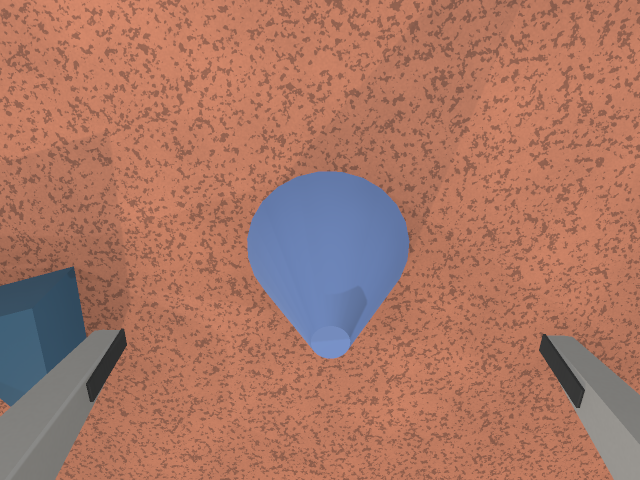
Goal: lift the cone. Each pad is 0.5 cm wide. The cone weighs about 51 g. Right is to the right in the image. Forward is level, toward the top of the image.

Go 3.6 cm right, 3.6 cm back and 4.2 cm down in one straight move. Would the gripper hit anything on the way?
No.
